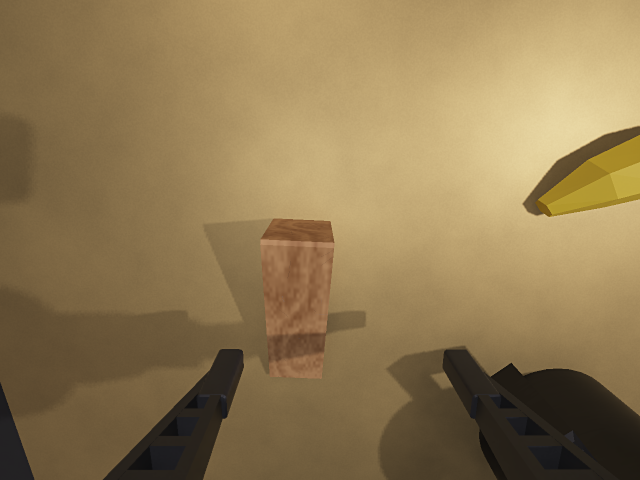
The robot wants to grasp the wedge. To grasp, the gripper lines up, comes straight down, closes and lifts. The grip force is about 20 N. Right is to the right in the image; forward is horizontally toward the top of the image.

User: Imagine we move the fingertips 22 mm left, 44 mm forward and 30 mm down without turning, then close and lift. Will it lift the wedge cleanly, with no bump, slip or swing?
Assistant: Yes.

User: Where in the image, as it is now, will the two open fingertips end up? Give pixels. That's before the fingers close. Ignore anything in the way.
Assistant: [201, 230] and [378, 231]

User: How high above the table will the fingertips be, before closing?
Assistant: 15 mm

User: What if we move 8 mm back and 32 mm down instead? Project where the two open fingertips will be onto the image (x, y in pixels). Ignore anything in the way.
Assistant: [257, 336] and [418, 337]

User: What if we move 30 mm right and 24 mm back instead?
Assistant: [320, 410] and [511, 410]

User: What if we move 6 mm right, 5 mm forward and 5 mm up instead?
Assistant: [257, 354] and [464, 354]
